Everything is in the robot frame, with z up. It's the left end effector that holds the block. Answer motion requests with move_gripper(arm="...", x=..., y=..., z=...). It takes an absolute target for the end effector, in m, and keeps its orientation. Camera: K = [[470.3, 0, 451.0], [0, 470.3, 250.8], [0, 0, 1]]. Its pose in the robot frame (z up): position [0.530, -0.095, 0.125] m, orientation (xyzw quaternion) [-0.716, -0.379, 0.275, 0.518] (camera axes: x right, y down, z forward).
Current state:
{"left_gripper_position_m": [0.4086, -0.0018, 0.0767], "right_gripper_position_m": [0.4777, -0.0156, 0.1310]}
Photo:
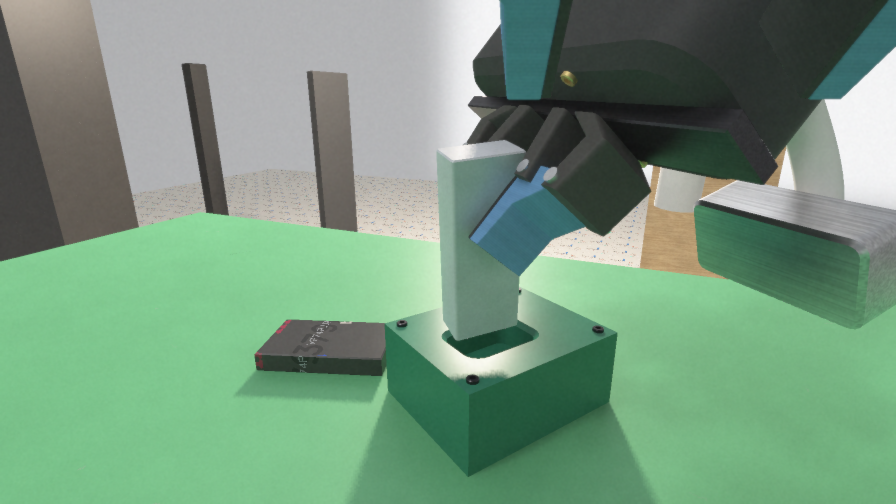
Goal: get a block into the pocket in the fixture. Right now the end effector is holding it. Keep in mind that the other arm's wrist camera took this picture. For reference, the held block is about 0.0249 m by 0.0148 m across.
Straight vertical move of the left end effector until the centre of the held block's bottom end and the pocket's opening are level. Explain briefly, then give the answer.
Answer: Now at [0.4086, -0.0018, 0.0767]
Move by [0.0000, 0.0000, -0.0105]
x: 0.4086 + 0.0000 = 0.4086
y: -0.0018 + 0.0000 = -0.0018
z: 0.0767 - 0.0105 = 0.0662
Answer: move_gripper(arm="left", x=0.4086, y=-0.0018, z=0.0662)
